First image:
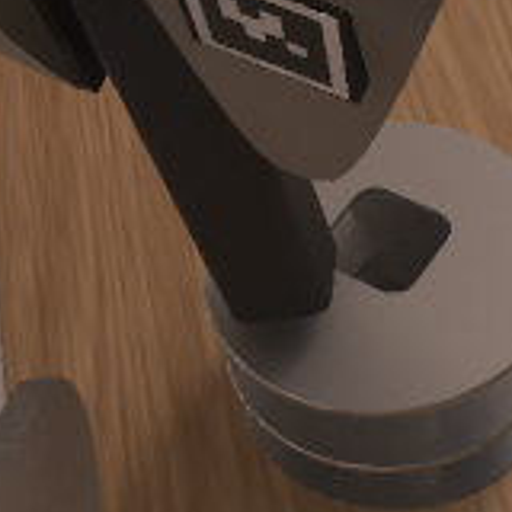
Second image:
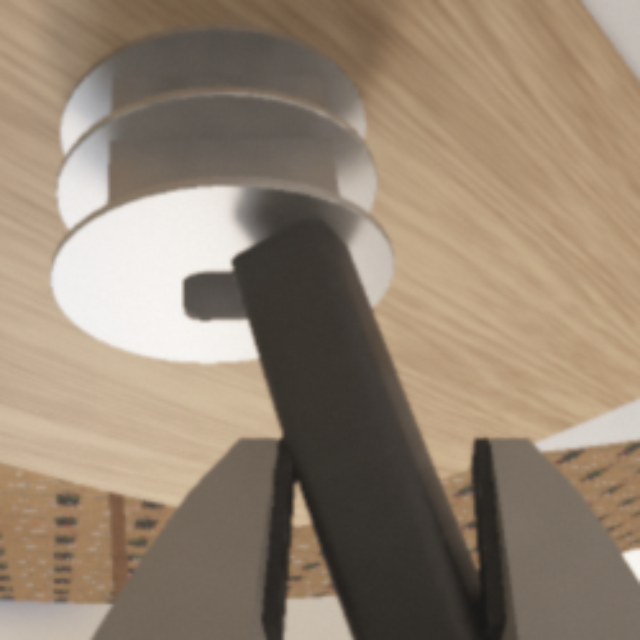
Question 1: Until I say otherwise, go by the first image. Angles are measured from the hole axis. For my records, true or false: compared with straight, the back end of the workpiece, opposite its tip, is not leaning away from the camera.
False
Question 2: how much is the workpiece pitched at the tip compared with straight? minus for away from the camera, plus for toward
+7°
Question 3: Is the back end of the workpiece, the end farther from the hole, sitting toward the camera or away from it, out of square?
Away from it
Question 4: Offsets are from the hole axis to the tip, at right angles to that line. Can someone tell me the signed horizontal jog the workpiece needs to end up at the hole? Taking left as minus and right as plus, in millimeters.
+19 mm
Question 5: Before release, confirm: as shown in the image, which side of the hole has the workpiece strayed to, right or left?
Left
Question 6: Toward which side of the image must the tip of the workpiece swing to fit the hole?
Left
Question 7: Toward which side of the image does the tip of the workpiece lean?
Right
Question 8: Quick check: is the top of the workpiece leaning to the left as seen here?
Yes.
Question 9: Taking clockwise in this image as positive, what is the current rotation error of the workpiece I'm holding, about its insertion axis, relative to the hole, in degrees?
-30°
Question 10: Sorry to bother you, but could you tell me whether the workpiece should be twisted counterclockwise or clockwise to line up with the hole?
Clockwise
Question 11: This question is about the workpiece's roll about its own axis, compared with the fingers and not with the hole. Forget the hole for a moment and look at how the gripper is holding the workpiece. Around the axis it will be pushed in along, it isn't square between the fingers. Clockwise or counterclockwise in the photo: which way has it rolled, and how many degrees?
counterclockwise, 19 degrees
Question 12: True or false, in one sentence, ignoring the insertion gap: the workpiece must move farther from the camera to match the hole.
True, it must move farther from the camera.
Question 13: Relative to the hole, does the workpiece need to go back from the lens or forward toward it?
Back from the lens, 7 mm.
